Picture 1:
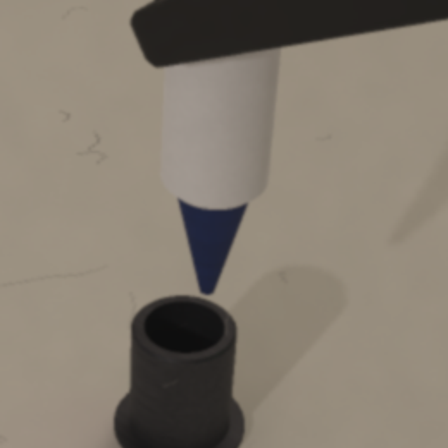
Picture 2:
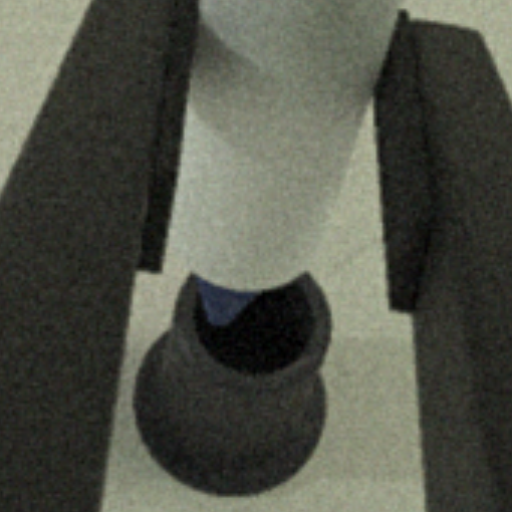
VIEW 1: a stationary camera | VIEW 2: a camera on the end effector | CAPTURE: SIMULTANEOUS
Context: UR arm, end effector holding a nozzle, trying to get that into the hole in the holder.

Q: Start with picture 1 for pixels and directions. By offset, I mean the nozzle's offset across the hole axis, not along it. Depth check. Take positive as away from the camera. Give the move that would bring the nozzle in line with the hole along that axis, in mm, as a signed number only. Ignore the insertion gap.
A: +6
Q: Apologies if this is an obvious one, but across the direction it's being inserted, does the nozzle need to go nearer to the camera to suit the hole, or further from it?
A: further
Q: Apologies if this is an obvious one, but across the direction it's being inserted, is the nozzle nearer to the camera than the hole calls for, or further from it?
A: nearer
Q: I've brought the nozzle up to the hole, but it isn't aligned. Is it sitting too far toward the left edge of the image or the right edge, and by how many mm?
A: The right edge, 3 mm
